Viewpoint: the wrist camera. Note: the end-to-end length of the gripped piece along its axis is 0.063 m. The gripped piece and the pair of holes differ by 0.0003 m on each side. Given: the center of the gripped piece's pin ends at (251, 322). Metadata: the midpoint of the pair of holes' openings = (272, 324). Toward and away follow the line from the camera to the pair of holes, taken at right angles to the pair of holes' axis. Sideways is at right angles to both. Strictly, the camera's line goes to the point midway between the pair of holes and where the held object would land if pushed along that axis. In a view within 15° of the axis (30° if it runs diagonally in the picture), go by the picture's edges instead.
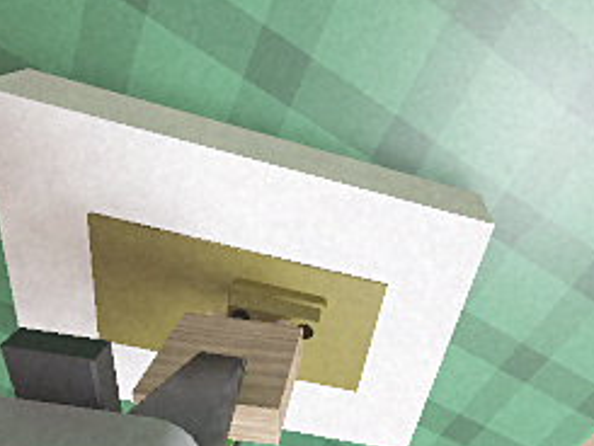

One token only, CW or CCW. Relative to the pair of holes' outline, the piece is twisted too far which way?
CCW
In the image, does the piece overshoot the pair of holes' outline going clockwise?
No.
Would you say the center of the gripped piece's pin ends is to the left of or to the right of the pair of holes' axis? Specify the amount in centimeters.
0.81 cm left
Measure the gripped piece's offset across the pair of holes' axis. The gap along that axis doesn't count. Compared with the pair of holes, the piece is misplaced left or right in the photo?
Left
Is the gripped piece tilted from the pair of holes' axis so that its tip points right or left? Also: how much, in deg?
2.0 degrees right
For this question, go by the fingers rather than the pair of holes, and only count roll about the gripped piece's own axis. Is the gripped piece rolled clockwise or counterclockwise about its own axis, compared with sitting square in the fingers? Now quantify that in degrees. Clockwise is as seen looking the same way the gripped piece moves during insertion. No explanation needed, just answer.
2.0 degrees counterclockwise
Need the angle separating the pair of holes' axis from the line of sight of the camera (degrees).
32.0
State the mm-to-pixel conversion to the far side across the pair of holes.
2.1
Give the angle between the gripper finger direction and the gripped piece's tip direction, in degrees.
0.0
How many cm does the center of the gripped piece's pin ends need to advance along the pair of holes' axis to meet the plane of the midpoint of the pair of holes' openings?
0.10 cm
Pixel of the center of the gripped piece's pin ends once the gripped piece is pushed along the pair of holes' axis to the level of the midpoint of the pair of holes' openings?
(251, 320)
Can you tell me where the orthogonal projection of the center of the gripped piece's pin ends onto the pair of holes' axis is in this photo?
(272, 325)
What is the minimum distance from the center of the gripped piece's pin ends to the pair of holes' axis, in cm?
0.83
